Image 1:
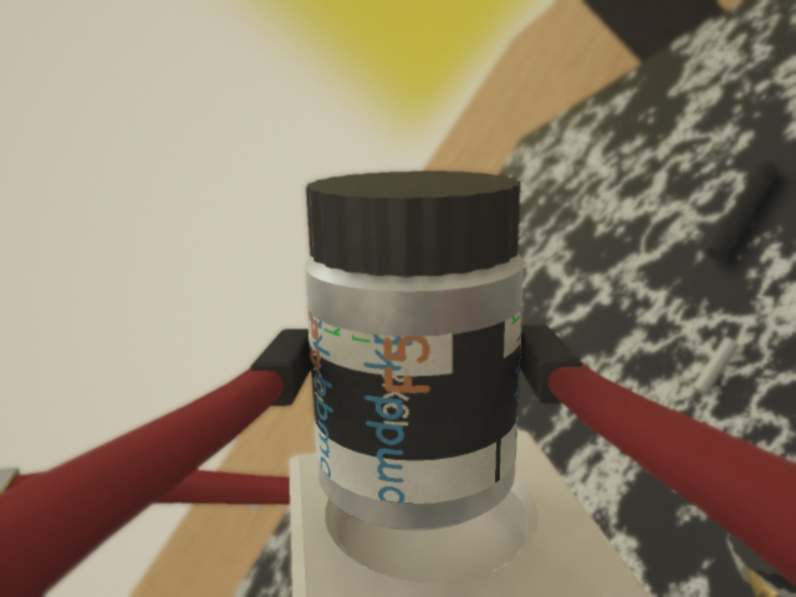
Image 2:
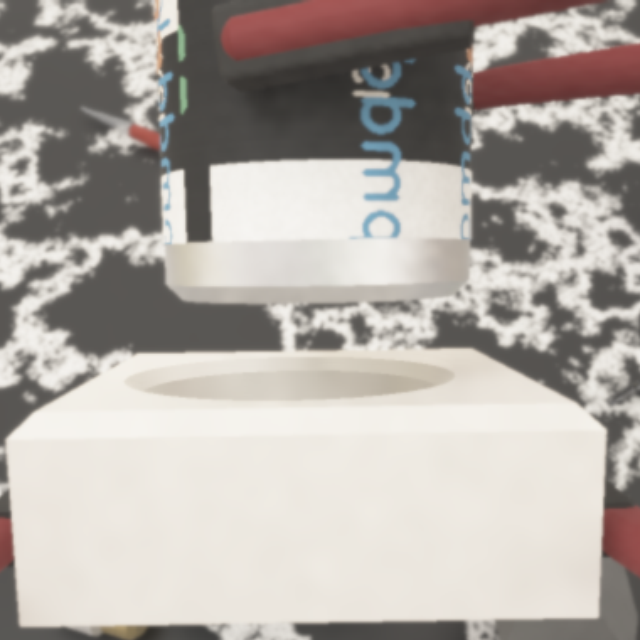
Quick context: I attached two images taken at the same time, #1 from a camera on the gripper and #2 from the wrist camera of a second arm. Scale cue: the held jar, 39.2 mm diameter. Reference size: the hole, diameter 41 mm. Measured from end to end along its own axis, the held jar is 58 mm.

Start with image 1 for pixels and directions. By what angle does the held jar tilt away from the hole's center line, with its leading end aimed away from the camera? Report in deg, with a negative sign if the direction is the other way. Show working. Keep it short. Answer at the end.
Leading end at (416, 474)
50 mm back along its center line: (413, 230)
If it were straight, that would be at (413, 230)
The difference has a component of 0.0 px away from the camera
At about 1.11 px/mm, that's 0.0 / 1.11 = 0.0 mm
Its rear end leans asin(0.0 / 50) = 0° that way
So: 0
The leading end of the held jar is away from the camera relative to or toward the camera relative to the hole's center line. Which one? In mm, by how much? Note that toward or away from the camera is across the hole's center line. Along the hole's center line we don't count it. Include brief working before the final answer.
Image 1: leading end at (416, 474), hole at (430, 506)
Image 2: leading end at (317, 296), hole at (290, 374)
Let g be the gap along the axis, d the offset away from image 1's camera, and s the offset to the right in image 1
s ≈ -3.0 mm
In image 1 it looks 6.1 mm out along the axis: 0.81 g + 0.58 d + 0.01 s = 6.1
In image 2 it looks 3.8 mm across the axis (right is positive): -0.98 d + 0.22 s = 3.8
Solving: g = 10.8 mm, d = -4.6 mm
So: toward, 4.6 mm
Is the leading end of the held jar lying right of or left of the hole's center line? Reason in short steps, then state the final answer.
Leading end at (416, 474), hole at (430, 506)
Gap along the axis ≈ 10.8 mm
Pushed straight in, it lands at (416, 519)
Its miss has a component of 14.1 px left
Scale that way ≈ 4.76 px/mm
Offset = 14.1 / 4.76 = 3.0 mm
So: left
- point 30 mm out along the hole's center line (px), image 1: (430, 377)
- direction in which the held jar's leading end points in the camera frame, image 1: [0.02, 0.95, 0.30]
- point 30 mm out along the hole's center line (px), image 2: (285, 149)
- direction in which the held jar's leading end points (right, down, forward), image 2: [0.02, 0.99, 0.16]
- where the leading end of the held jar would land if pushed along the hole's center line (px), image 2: (318, 378)
